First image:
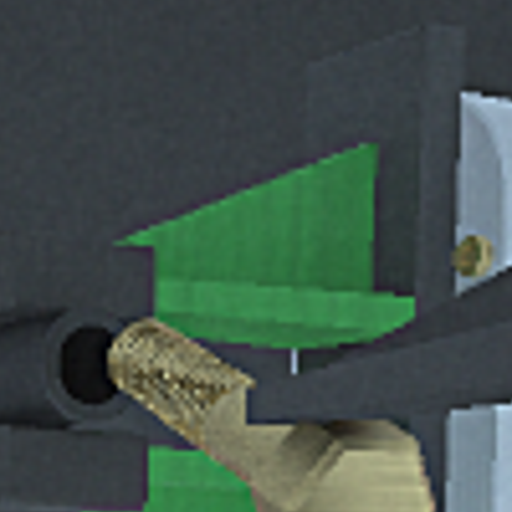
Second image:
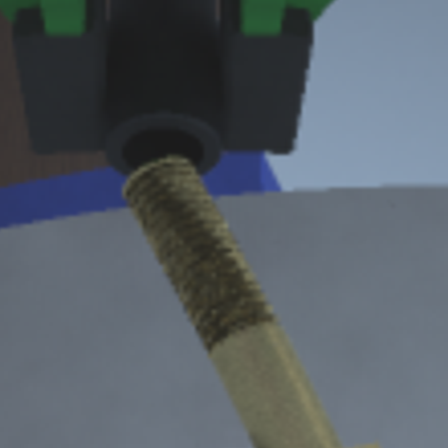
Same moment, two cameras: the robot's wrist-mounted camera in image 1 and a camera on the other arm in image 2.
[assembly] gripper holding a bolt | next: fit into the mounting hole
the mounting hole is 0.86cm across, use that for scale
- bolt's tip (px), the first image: [142, 355]
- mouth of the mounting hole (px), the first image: [92, 365]
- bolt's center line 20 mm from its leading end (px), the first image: [234, 420]
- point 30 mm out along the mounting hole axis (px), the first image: [280, 336]
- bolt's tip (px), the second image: [156, 178]
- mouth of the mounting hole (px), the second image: [163, 152]
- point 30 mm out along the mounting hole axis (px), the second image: [164, 384]
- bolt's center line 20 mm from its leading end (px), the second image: [240, 331]
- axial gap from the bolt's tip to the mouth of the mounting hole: 5.7 mm
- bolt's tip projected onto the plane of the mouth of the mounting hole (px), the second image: [156, 139]
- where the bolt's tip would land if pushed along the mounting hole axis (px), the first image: [110, 360]

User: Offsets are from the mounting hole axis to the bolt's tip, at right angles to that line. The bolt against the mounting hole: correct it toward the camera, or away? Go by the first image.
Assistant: toward the camera

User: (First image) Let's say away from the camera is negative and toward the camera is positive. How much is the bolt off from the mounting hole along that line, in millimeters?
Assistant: -2.3 mm

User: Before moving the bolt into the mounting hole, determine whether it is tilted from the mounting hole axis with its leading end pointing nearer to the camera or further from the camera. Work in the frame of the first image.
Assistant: further

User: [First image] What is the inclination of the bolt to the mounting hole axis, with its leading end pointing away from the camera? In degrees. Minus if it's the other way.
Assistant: 12

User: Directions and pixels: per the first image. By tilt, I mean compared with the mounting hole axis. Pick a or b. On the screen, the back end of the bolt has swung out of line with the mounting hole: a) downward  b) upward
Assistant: a
